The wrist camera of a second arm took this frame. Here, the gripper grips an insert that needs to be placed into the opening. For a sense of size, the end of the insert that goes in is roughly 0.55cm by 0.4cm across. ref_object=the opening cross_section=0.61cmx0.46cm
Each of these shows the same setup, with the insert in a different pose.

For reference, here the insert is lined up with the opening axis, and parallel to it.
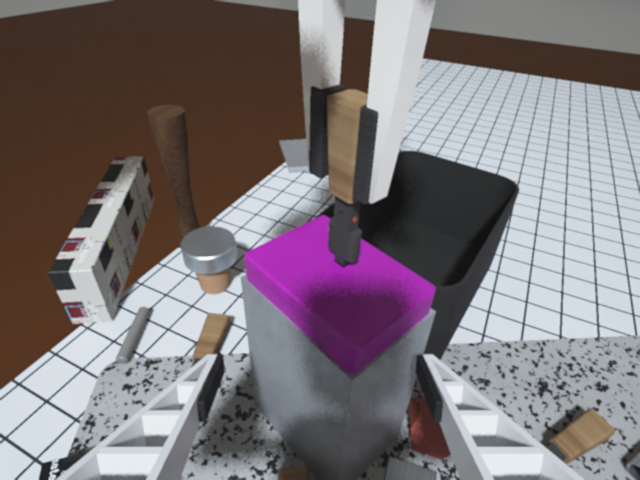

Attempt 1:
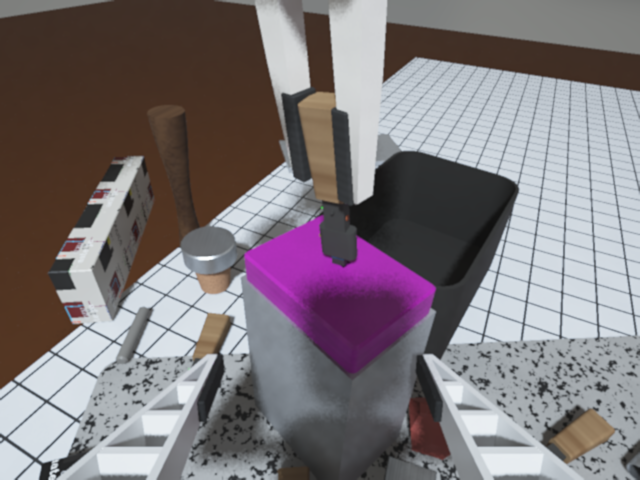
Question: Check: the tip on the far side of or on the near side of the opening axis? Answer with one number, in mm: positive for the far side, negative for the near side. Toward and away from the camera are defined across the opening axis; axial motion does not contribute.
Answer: -0.8
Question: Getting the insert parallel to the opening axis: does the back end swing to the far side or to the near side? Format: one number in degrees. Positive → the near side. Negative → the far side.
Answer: -1
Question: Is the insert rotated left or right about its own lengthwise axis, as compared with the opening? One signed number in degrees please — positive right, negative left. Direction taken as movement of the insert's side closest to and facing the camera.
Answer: +21
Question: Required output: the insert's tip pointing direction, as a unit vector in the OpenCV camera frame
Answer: [0.09, 0.78, 0.62]

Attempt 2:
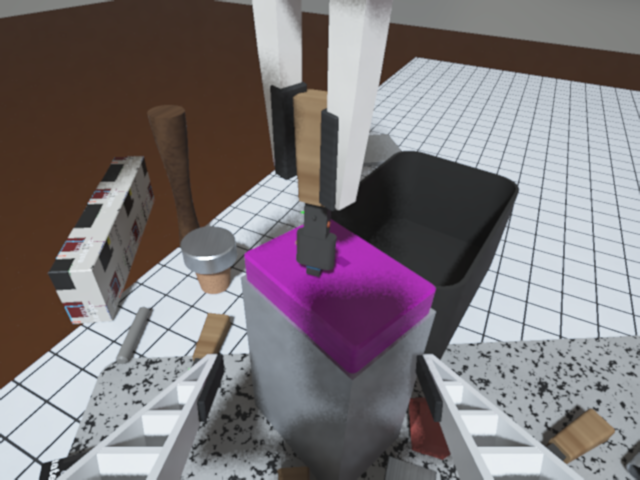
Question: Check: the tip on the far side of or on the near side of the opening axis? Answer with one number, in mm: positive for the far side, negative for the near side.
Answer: -10.4
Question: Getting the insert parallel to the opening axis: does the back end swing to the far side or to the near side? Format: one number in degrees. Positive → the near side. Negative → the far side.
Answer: +4
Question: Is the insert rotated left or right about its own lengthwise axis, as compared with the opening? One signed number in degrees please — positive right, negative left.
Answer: +28
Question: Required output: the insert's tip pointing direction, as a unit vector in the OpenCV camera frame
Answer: [-0.05, 0.83, 0.56]

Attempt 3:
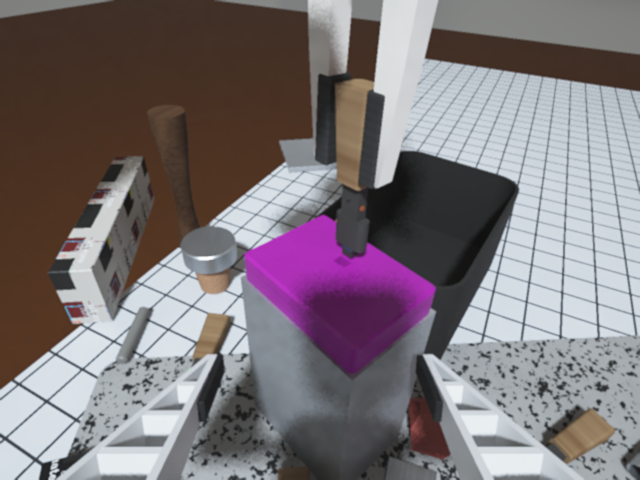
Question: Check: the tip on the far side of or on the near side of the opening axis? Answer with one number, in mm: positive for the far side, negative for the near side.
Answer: +2.8
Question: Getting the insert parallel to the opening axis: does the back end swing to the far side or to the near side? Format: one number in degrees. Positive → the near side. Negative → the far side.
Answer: +4
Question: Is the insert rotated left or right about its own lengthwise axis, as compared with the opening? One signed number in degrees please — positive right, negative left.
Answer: 0
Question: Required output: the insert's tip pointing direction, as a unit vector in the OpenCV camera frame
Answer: [-0.03, 0.83, 0.56]

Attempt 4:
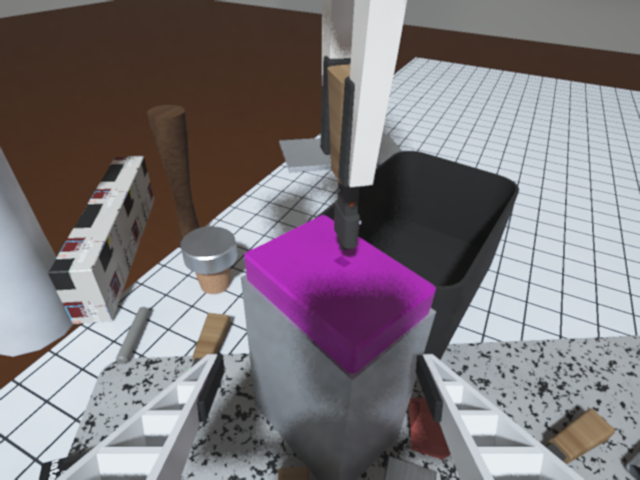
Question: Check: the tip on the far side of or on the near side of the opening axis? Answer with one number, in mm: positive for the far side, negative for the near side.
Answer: -1.1
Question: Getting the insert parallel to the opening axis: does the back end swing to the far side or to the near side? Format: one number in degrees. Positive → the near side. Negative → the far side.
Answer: -2
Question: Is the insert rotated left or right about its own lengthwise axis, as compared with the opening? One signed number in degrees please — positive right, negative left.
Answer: -25
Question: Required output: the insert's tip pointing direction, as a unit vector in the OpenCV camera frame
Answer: [-0.01, 0.76, 0.65]

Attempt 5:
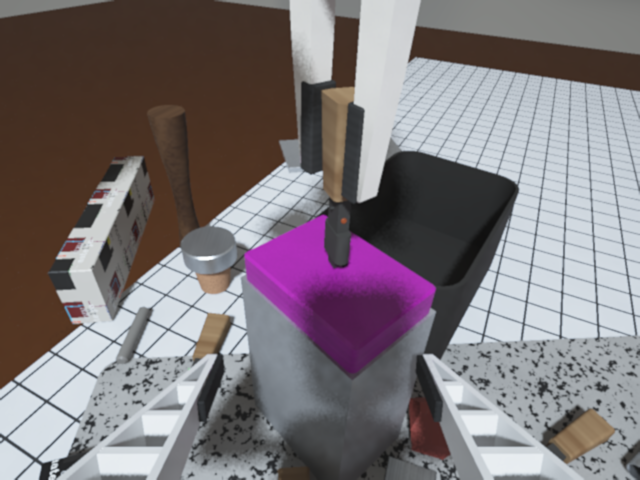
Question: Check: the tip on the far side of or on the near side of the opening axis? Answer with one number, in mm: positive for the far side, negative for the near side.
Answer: -3.4
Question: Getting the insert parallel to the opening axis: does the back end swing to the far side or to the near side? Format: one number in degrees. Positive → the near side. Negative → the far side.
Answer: +2
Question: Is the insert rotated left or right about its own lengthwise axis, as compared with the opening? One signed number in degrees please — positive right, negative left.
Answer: -20
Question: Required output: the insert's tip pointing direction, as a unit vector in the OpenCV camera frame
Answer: [-0.04, 0.81, 0.59]

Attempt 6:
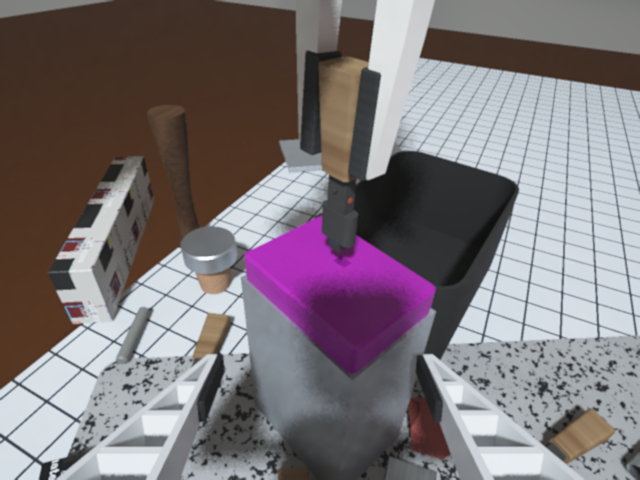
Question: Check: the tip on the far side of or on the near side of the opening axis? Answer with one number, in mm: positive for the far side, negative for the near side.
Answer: -5.4
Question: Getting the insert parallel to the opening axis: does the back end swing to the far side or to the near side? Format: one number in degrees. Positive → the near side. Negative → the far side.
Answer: 0
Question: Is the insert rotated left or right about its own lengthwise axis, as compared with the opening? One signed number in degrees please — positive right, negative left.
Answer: +2
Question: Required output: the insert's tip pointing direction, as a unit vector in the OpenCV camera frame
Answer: [-0.03, 0.79, 0.61]

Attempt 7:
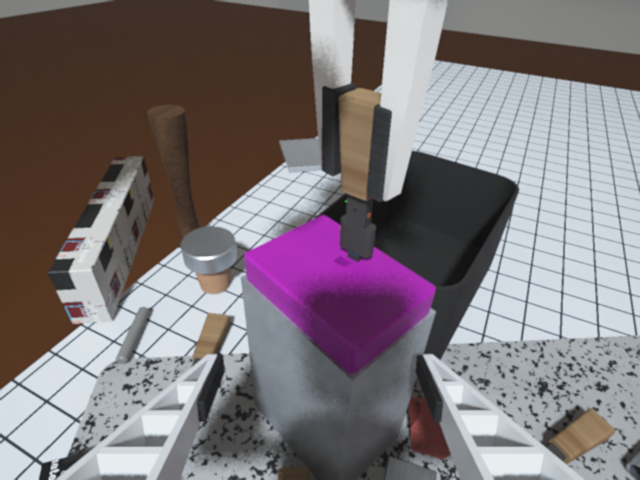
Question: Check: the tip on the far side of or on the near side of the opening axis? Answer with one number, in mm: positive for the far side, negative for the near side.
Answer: +3.4
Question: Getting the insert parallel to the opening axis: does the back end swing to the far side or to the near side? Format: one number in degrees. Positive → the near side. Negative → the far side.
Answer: -1
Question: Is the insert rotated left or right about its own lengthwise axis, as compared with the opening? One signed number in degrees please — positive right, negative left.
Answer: +11
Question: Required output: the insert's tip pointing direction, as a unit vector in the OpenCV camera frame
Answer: [-0.01, 0.78, 0.62]
